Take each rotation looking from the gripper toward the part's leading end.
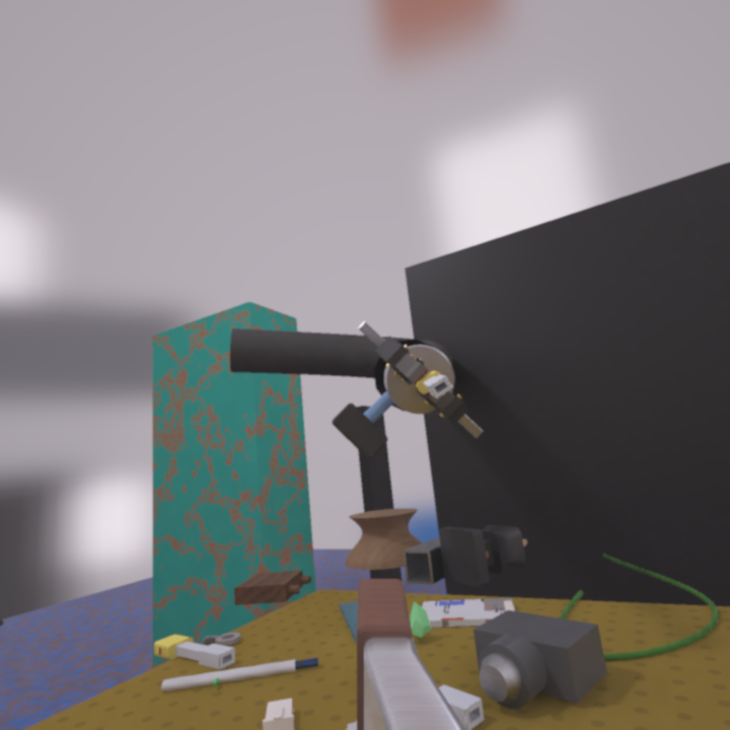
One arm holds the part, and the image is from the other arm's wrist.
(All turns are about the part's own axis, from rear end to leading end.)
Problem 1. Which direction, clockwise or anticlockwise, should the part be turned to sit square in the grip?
Clockwise
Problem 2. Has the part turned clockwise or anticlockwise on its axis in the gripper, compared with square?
Anticlockwise
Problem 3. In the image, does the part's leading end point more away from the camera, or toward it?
Toward
